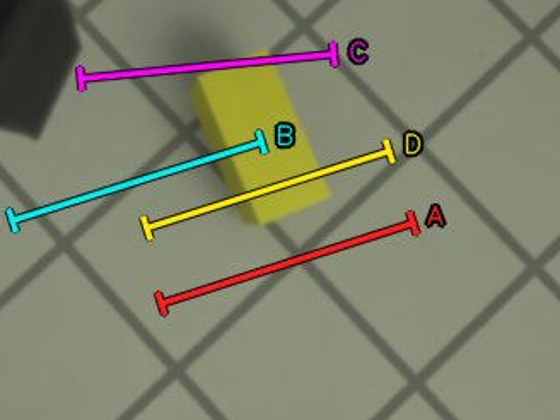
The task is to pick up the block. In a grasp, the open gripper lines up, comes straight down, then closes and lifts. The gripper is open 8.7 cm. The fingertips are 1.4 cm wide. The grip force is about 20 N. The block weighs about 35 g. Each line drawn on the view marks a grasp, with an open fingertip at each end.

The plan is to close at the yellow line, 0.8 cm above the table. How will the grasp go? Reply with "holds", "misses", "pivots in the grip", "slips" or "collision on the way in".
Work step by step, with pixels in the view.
Open fingertips: [146, 228] and [389, 151]
Way in: clear.
The fingers overlap it by 2.5 cm from their tips.
Width at the pads: 2.3 cm
Once gripped, the pads press on it head-on.
Weight: about 35 g
Center of mass: [254, 141], 1.7 cm horizontally from the middle of where it's gripped
The pads can hold that.
Answer: holds
